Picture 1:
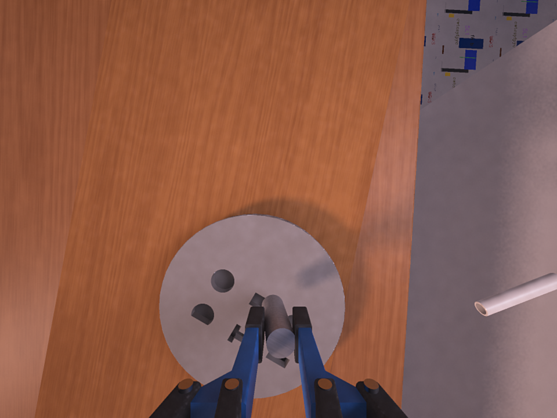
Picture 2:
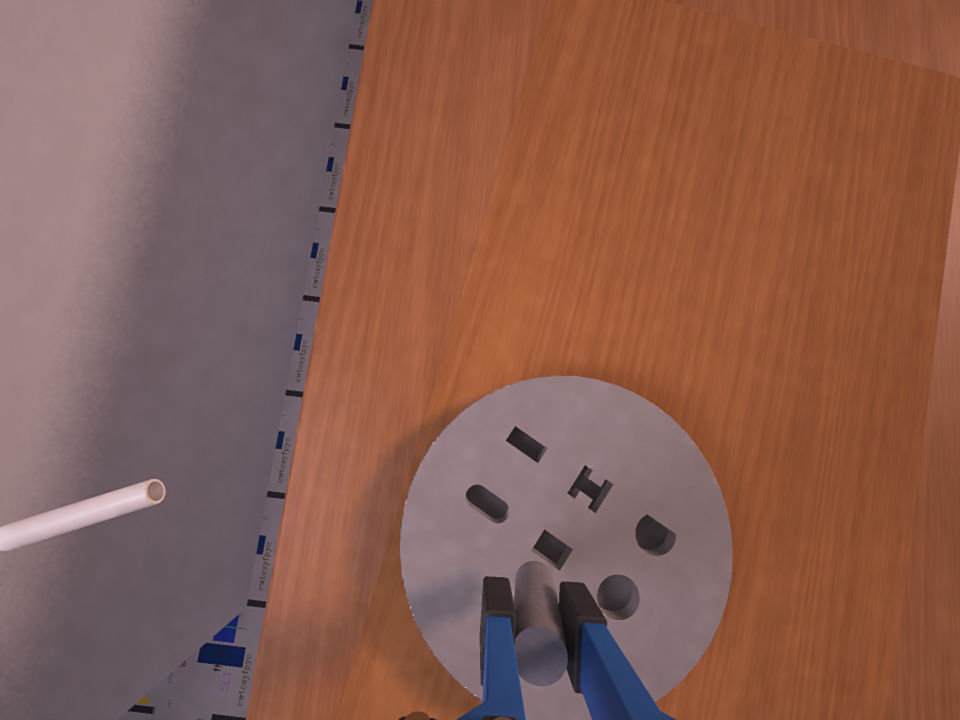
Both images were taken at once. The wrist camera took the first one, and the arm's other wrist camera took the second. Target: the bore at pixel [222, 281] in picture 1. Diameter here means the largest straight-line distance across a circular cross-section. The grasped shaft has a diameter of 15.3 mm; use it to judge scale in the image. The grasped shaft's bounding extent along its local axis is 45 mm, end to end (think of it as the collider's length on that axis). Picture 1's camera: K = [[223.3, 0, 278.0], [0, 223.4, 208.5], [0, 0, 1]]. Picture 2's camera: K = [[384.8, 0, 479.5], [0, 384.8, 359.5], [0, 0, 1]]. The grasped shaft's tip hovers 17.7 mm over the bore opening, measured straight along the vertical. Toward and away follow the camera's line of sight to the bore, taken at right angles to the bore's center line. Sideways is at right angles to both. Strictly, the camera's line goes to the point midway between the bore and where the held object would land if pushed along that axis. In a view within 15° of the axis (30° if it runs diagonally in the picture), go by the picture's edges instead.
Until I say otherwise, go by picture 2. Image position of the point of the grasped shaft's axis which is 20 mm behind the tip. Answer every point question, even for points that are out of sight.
(536, 608)

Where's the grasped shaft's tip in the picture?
(534, 581)

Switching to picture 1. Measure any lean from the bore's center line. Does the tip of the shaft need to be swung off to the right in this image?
Yes.

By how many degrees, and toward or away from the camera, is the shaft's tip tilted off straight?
4 degrees, away from the camera.

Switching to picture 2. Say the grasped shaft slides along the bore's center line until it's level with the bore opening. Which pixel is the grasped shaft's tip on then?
(528, 563)

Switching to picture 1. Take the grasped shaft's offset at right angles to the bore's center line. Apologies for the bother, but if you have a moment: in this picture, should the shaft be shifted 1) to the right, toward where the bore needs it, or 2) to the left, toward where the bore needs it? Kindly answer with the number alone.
2

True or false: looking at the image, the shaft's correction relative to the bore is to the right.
False

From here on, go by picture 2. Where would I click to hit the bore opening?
(618, 597)

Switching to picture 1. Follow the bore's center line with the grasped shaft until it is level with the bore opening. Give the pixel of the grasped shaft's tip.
(273, 295)

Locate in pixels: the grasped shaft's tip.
(272, 305)

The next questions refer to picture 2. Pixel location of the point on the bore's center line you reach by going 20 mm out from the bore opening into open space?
(637, 622)

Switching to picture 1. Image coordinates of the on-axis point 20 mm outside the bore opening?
(215, 290)
